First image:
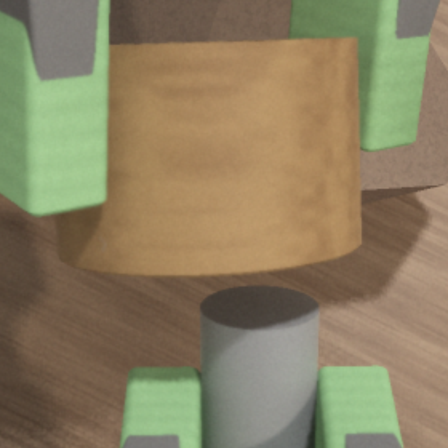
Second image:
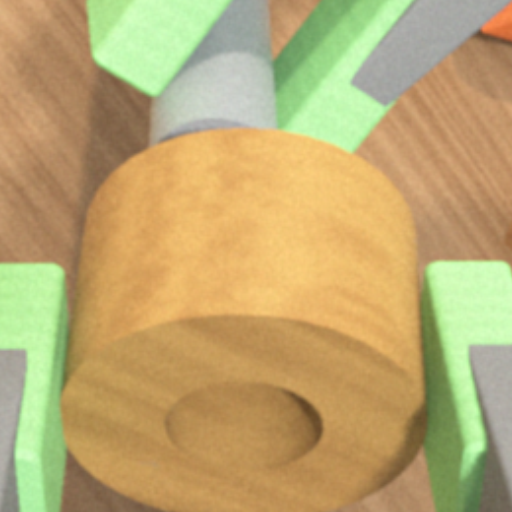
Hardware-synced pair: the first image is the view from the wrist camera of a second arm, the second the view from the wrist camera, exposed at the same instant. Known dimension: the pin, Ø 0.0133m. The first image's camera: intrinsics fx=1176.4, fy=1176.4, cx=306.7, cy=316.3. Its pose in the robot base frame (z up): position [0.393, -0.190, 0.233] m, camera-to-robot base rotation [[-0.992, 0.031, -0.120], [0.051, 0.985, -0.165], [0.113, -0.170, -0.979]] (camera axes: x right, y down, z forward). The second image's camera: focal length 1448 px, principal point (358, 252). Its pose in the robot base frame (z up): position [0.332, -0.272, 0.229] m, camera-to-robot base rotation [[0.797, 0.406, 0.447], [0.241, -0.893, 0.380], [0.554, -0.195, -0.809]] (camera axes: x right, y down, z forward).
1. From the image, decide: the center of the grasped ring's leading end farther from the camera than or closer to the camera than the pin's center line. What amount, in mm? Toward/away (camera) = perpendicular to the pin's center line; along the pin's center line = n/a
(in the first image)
Farther, 1.1 mm
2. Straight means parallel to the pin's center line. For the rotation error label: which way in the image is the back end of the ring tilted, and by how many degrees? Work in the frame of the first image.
Left, 3°
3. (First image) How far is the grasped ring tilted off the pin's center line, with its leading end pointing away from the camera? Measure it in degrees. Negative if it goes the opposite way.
-9
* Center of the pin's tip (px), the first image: (259, 306)
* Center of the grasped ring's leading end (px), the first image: (211, 247)
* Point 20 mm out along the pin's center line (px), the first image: (261, 129)
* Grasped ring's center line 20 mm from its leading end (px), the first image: (201, 60)
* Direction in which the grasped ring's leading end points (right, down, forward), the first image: [0.03, 0.97, 0.23]
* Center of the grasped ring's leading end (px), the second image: (251, 244)
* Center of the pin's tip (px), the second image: (214, 171)
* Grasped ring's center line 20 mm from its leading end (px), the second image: (245, 410)
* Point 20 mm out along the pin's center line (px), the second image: (216, 305)
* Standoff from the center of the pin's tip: 6.5 mm
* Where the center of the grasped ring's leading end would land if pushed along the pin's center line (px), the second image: (250, 203)
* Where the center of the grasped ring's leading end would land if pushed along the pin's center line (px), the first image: (211, 302)
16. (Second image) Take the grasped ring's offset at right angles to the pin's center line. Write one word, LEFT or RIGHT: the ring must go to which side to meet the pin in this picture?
LEFT
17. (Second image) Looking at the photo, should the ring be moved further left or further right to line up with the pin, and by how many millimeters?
Further left, 3.5 mm
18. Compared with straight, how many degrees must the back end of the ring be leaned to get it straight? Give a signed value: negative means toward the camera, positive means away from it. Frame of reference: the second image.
-9°
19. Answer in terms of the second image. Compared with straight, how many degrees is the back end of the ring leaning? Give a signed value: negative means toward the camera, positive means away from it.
+9°
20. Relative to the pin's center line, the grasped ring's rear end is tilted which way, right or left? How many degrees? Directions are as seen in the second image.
Left, 3°
